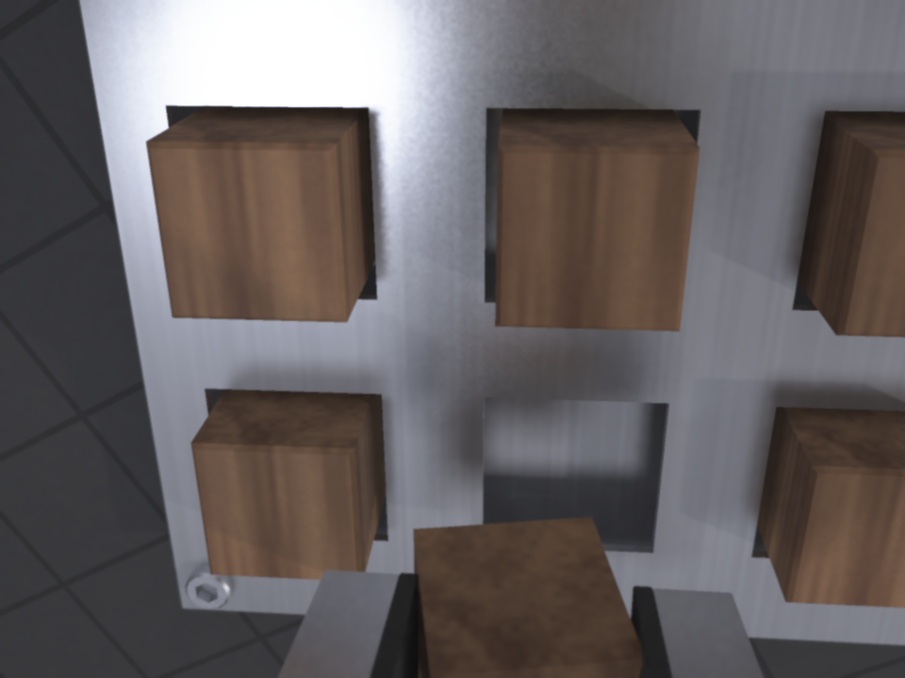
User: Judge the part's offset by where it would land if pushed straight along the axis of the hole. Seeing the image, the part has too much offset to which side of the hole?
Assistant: The left
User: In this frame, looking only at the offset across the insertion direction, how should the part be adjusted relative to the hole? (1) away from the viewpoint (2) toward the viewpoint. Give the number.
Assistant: 2
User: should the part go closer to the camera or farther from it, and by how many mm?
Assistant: closer to the camera, 3 mm
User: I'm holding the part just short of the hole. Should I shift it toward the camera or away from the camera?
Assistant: I should shift it toward the camera.
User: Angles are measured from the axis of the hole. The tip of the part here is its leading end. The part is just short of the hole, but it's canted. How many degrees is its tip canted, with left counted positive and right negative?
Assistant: +11°
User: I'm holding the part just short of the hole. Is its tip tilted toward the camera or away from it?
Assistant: Toward the camera.
